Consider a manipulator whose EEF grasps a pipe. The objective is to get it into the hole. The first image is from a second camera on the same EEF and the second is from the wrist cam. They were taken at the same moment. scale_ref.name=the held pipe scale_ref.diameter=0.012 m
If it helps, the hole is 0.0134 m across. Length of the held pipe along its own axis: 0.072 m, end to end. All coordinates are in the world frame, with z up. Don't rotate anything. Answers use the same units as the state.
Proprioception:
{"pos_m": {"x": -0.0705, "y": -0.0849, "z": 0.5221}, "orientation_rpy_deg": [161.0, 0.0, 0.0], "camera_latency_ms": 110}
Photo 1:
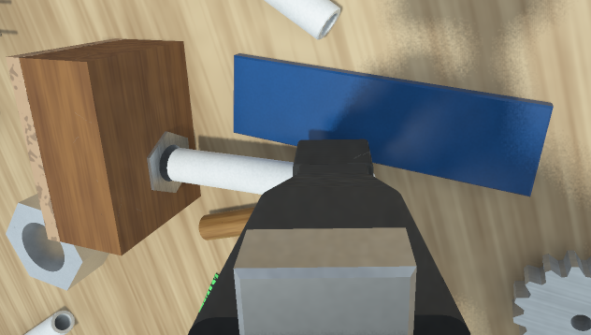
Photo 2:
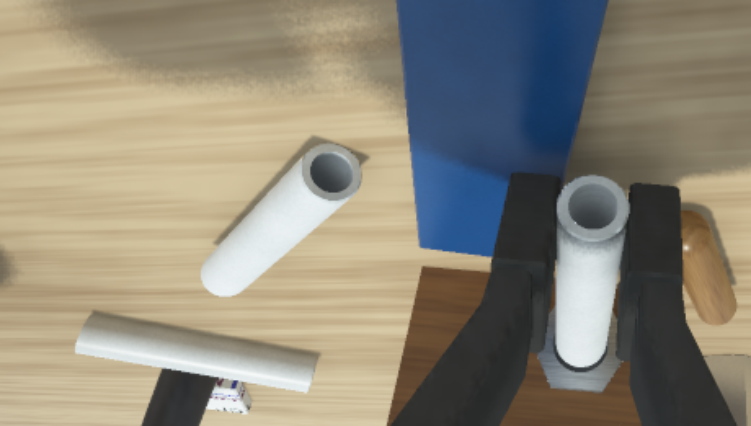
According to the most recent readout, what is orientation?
[161.0, 0.0, 0.0]
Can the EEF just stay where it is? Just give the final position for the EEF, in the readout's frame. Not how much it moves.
{"x": -0.0705, "y": -0.0849, "z": 0.5221}
